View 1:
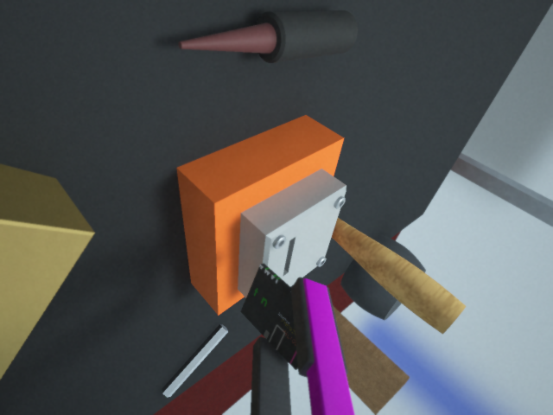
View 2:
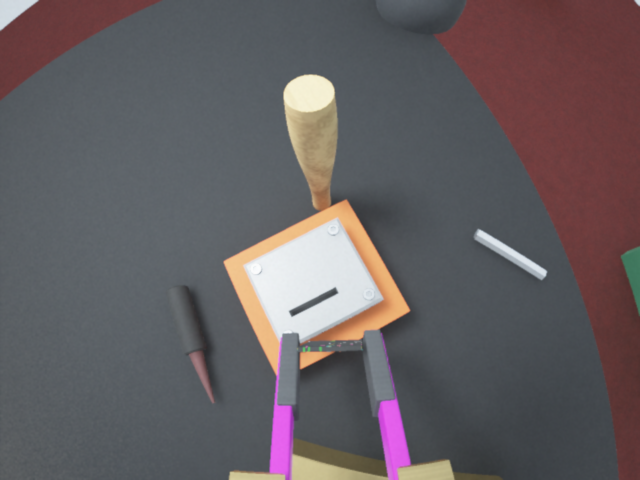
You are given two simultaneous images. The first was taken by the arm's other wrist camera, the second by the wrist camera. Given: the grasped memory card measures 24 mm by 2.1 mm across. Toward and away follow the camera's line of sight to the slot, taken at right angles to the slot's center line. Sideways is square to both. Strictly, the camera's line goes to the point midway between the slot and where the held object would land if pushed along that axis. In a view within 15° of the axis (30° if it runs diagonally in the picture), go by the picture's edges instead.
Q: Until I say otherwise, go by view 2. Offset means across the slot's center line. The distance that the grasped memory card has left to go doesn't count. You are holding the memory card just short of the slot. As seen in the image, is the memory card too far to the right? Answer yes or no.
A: Yes
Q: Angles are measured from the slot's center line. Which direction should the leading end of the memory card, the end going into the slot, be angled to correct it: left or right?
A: left
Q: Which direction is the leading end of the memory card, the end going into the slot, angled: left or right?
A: right
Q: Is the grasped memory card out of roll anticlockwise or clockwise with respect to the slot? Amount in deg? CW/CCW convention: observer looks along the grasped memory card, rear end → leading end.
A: 25 degrees clockwise
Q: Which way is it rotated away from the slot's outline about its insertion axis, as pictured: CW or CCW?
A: CW
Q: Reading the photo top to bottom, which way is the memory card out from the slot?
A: Toward the bottom
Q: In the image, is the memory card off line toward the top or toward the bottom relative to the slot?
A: Toward the bottom
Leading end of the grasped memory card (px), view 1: (251, 287)
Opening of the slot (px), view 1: (289, 257)
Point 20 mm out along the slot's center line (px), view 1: (323, 288)
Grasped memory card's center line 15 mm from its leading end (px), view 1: (277, 312)
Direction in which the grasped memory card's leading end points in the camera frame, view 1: [-0.68, -0.50, 0.54]
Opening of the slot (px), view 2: (313, 302)
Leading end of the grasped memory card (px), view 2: (336, 342)
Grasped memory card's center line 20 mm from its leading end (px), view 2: (332, 346)
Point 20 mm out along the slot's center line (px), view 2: (310, 297)
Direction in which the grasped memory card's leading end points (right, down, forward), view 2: [0.13, 0.23, 0.97]
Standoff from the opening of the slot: 1 mm
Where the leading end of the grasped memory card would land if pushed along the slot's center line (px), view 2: (336, 342)
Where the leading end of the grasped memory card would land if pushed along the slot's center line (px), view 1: (249, 285)
